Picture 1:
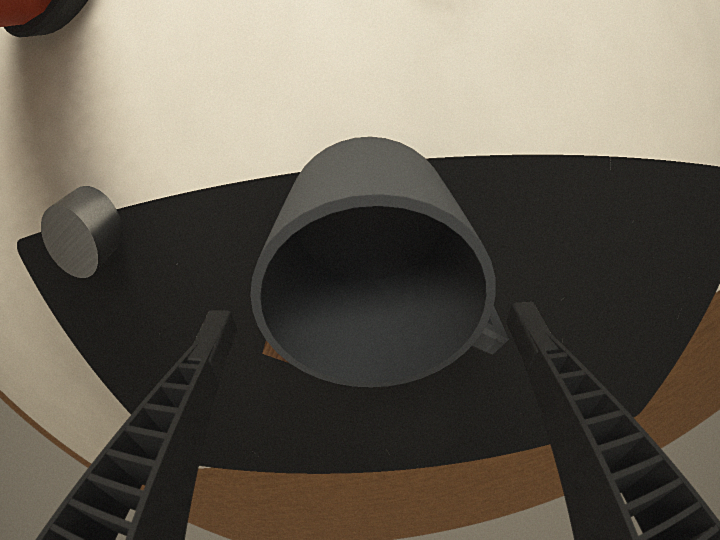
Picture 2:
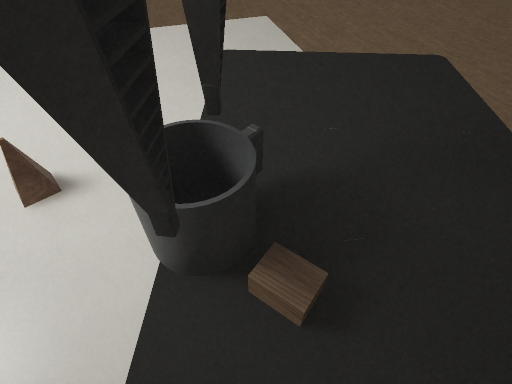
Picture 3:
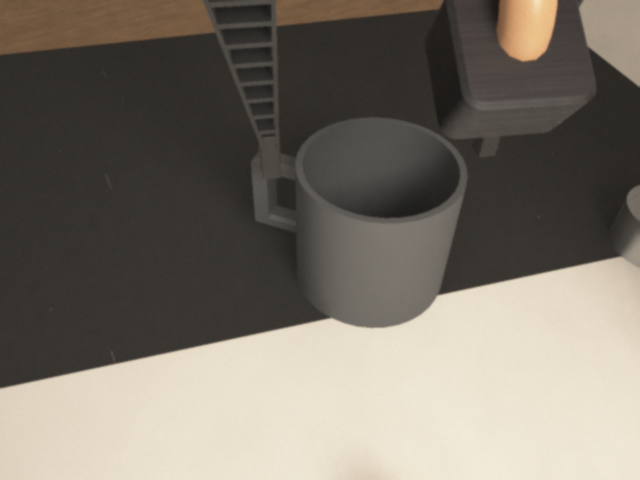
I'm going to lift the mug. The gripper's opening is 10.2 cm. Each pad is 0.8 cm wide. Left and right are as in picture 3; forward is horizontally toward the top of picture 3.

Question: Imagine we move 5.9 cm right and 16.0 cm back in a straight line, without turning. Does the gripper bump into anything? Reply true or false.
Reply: false
